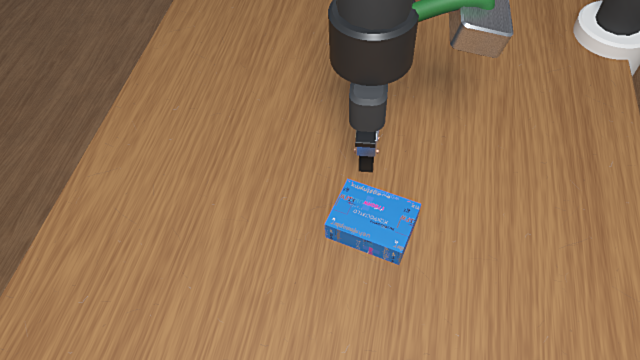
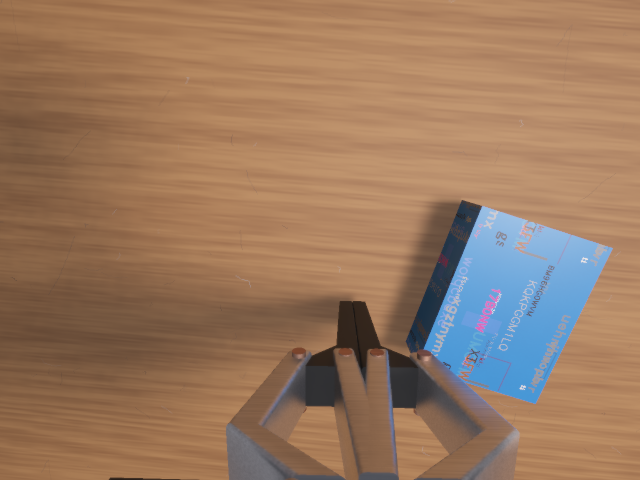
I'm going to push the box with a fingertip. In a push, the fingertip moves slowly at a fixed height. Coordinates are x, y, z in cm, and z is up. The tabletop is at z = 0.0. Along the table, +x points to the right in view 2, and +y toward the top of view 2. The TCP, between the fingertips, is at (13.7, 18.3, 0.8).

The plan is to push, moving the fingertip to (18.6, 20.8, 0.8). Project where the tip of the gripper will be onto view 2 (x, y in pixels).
(463, 265)

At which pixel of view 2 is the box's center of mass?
(497, 299)

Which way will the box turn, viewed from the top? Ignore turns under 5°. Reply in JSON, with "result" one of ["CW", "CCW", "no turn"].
{"result": "CW"}
